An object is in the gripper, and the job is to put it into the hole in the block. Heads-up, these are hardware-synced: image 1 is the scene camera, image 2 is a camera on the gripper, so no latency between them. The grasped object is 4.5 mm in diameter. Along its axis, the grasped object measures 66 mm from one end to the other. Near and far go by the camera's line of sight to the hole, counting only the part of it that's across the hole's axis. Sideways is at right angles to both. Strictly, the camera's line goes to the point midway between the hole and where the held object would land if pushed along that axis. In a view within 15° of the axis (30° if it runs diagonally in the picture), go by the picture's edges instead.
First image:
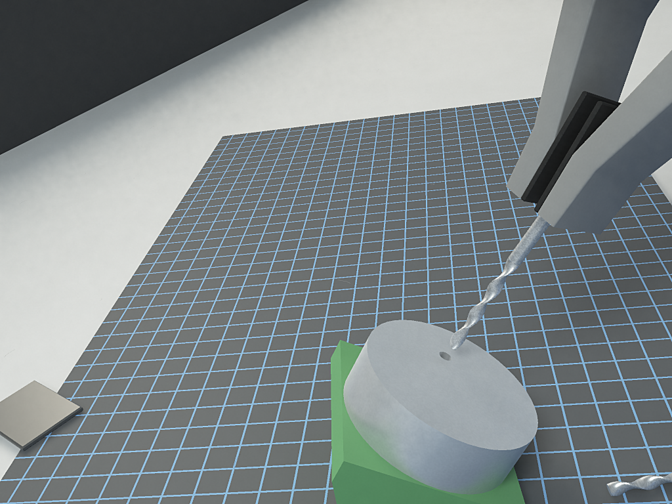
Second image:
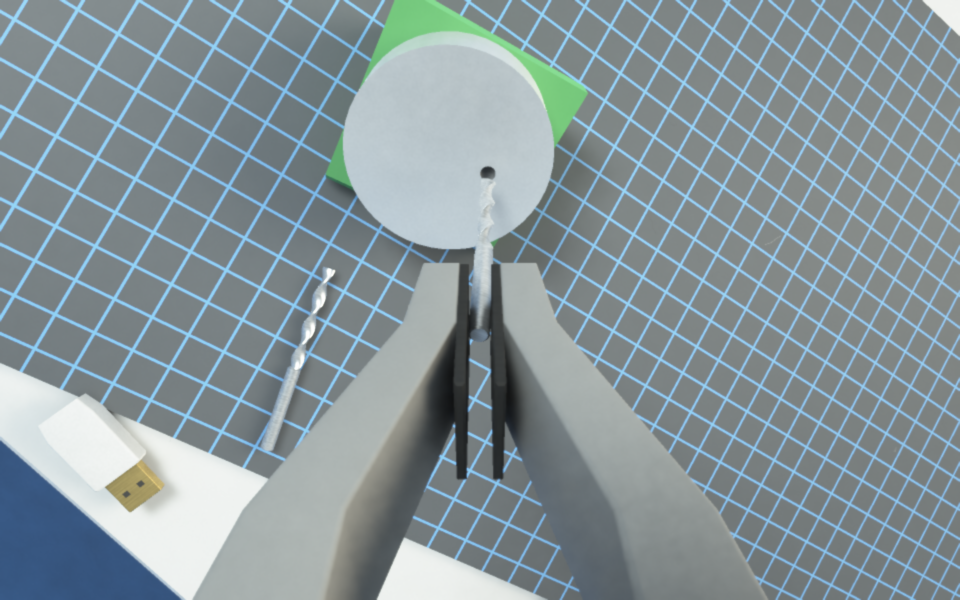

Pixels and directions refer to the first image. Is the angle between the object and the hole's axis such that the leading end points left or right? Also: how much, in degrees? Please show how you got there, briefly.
Leading end at (452, 346)
50 mm back along its center line: (537, 228)
If it were straight, that would be at (525, 223)
The difference has a component of 13.3 px right
At about 3.27 px/mm, that's 13.3 / 3.27 = 4.1 mm
Its rear end leans asin(4.1 / 50) = 5° that way, so its leading end points left
Answer: 5° left

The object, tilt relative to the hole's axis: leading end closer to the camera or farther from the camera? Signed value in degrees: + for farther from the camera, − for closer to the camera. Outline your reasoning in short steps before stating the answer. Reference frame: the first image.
If it were straight, the object would be seen about 63° from end-on
It's seen about 65° from end-on
Its rear end leans 65 - 63 = 2° farther from the camera, so its leading end points closer to the camera
Answer: -2
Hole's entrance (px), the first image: (445, 356)
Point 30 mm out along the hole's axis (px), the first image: (487, 286)
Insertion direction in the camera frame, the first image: [-0.39, 0.82, 0.43]
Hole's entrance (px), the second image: (487, 173)
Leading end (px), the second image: (488, 181)
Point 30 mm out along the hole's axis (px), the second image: (489, 218)
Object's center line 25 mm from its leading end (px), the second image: (485, 227)
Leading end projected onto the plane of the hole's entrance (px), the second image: (488, 176)
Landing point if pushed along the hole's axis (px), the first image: (446, 355)
